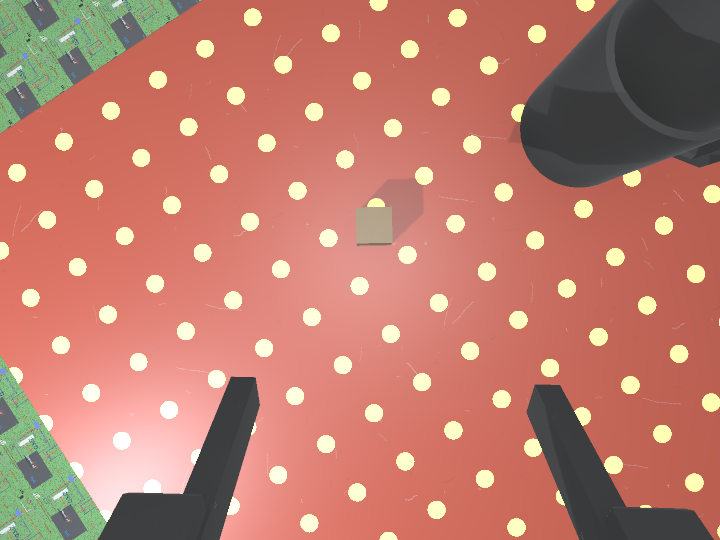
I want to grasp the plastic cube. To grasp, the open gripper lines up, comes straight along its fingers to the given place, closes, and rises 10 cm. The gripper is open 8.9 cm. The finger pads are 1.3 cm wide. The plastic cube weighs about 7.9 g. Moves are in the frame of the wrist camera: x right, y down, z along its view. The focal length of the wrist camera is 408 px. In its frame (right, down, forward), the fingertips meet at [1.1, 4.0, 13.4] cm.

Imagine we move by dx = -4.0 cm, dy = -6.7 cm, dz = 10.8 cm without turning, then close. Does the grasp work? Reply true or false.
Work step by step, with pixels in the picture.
Open fingertips: [235, 222] and [385, 225]
Their height above the table: 1.3 cm
Way in: a finger hits the plastic cube at [387, 242].
Answer: false
